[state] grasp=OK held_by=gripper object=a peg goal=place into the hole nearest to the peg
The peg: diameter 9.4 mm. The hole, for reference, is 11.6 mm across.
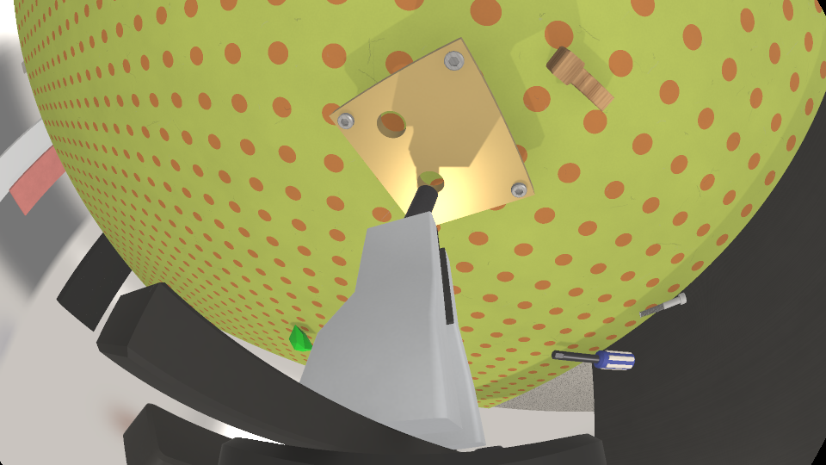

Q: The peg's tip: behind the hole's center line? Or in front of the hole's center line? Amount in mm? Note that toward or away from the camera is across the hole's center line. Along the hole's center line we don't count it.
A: 5.6 mm behind

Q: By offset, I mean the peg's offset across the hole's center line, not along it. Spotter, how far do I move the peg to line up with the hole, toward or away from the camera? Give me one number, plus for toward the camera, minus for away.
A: +5.6 mm

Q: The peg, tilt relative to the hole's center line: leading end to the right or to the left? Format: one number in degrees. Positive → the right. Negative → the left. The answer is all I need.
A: 7
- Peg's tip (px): [427, 193]
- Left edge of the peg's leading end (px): [417, 190]
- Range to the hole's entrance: 12.4 cm
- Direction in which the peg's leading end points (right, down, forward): [0.32, -0.71, 0.62]
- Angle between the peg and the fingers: 20°

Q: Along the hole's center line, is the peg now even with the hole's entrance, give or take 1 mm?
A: Yes
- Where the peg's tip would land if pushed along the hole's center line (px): [427, 192]
